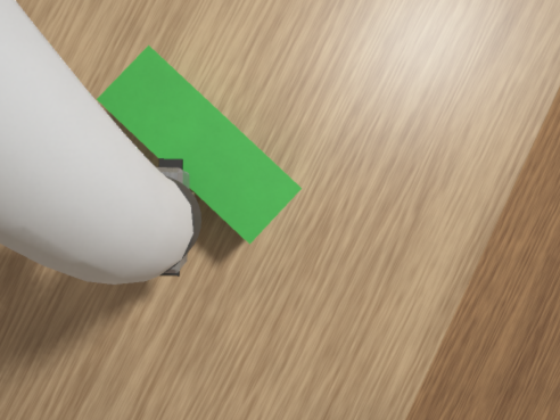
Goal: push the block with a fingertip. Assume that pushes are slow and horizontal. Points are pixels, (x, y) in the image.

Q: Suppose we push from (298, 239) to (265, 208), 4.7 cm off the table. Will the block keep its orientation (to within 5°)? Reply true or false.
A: true
